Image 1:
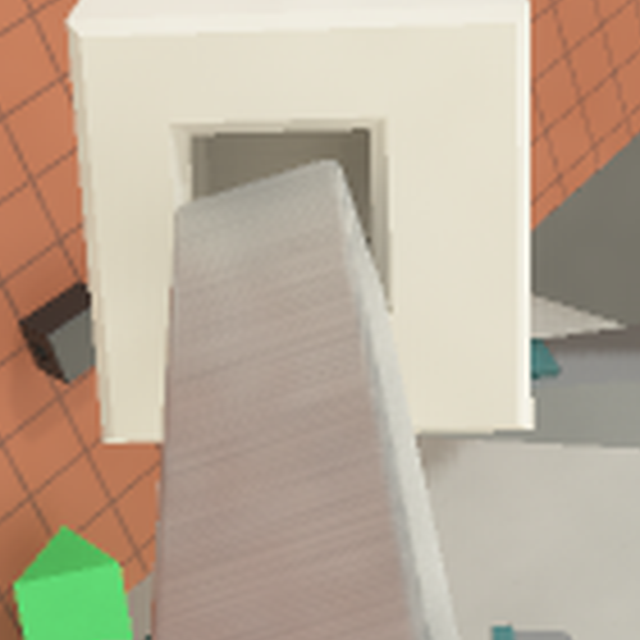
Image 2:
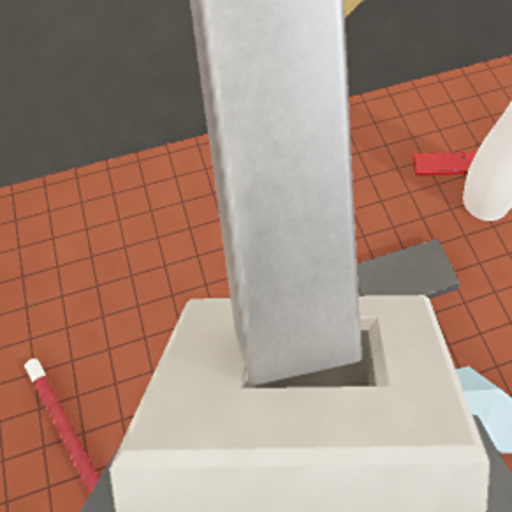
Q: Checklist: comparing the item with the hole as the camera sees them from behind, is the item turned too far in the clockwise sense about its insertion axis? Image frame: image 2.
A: No
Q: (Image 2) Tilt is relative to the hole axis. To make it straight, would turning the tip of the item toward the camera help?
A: Yes
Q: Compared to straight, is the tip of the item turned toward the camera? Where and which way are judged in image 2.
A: No
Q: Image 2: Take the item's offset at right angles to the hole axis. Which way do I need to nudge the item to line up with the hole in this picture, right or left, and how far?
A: Right, 4 mm
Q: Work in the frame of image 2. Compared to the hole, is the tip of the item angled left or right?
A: Right.
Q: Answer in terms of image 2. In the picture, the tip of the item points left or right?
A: right
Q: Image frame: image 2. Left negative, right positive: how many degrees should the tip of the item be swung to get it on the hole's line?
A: -2.9°
